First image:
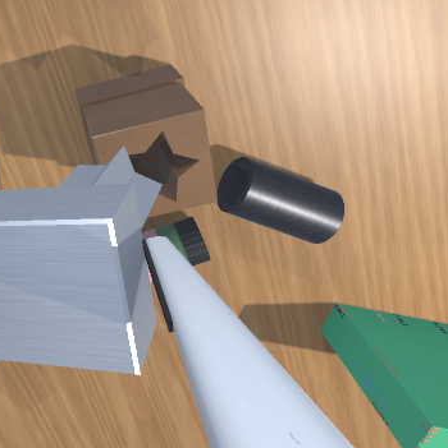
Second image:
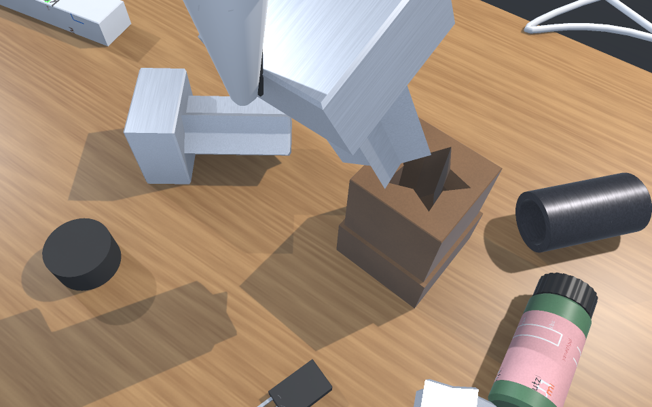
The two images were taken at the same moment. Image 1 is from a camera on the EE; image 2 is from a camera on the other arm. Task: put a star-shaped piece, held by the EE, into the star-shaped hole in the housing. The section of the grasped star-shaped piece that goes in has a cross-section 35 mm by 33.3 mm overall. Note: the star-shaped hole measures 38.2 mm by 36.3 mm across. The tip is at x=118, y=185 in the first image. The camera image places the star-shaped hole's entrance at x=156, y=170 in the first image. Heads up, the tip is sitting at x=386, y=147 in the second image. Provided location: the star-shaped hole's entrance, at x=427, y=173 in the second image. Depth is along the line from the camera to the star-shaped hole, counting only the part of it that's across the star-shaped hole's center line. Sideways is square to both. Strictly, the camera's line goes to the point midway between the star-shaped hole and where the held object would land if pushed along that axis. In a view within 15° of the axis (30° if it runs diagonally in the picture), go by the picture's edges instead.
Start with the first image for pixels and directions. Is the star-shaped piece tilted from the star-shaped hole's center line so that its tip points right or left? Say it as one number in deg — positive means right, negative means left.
19
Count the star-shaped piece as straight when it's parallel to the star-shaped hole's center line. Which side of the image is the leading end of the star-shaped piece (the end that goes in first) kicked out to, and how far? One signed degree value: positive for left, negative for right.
-19°
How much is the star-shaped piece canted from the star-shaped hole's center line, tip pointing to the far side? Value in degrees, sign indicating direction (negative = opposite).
13
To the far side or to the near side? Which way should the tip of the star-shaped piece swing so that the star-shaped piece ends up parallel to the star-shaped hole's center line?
near side
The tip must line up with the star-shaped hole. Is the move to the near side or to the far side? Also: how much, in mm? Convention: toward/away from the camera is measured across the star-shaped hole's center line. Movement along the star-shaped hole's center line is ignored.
15.2 mm to the far side
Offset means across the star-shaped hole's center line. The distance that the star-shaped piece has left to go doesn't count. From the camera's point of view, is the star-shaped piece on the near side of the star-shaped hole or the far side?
The near side.
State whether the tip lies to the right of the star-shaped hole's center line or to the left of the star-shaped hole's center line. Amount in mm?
17.7 mm left
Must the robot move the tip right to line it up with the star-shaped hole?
yes
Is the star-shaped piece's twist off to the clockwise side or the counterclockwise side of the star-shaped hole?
clockwise
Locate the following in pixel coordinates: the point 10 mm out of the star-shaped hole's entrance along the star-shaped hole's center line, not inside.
x=161, y=180
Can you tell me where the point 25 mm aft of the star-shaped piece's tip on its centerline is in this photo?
x=101, y=210
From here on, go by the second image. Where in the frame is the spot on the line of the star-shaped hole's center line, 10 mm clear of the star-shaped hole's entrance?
x=431, y=160
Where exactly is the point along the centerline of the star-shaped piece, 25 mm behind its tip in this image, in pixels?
x=371, y=115
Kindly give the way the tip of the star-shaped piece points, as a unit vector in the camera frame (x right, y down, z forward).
[0.33, 0.35, 0.88]
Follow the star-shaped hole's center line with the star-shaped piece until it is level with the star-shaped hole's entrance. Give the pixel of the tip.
x=378, y=186
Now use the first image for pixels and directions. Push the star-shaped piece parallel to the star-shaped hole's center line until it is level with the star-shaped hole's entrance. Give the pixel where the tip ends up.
x=108, y=157
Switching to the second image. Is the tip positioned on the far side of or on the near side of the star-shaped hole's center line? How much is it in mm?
13.4 mm to the near side
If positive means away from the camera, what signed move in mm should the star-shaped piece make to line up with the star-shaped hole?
+13.4 mm
